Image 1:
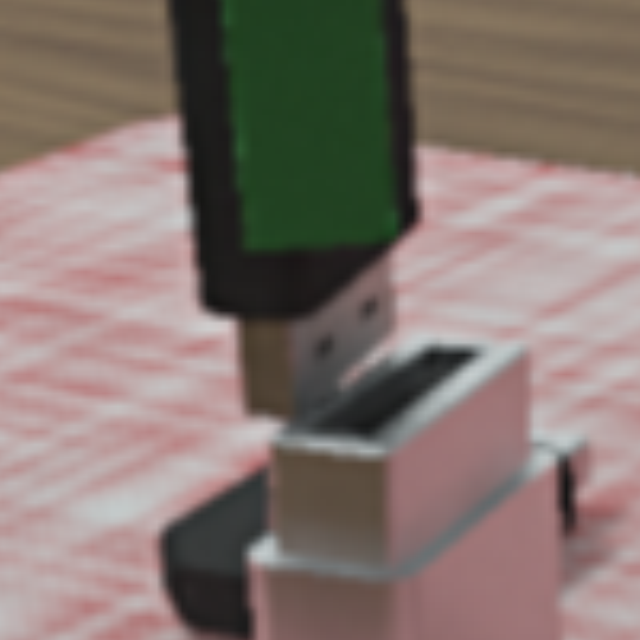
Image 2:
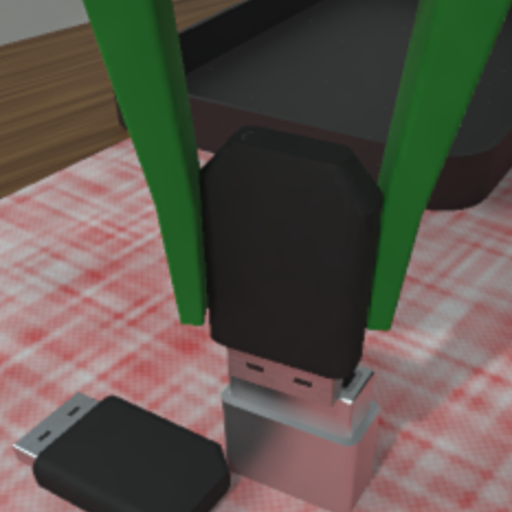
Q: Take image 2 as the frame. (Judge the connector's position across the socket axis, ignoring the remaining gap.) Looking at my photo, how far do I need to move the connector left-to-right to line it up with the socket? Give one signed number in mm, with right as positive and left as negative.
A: +3 mm
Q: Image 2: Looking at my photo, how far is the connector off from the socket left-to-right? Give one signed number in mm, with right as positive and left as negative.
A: -3 mm
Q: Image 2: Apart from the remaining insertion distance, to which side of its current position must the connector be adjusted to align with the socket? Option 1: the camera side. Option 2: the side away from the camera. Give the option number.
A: 2
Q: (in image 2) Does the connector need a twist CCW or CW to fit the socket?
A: It needs a 4° twist CW.
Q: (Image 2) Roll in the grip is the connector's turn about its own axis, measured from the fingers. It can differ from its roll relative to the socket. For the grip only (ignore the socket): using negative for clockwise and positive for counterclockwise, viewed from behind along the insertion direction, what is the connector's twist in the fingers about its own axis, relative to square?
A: -23°
